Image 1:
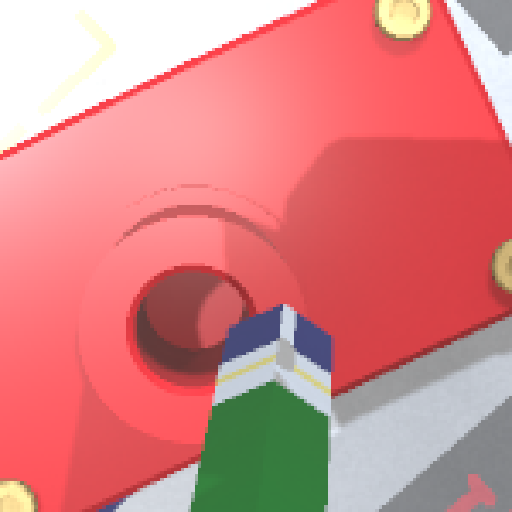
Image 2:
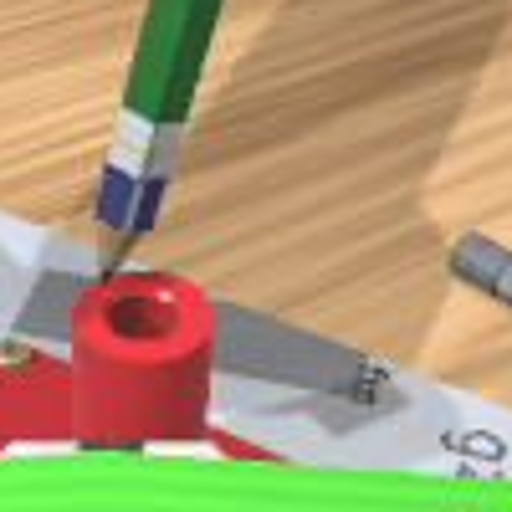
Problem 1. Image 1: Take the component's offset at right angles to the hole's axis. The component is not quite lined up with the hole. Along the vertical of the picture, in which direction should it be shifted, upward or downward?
Downward
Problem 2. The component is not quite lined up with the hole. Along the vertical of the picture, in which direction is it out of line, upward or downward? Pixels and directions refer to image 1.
Upward
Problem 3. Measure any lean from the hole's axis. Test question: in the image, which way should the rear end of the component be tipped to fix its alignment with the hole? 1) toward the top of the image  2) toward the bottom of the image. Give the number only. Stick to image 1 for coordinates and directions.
1
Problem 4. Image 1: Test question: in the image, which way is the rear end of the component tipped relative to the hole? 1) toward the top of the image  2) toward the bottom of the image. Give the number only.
2
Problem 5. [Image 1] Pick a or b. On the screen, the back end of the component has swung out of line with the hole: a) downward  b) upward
a
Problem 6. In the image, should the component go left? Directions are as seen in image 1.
Yes
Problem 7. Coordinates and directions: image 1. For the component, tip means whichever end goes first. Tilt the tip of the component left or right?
Left
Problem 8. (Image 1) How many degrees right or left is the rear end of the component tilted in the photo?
5° left.
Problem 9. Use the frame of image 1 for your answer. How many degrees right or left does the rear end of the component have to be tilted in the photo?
5° right.
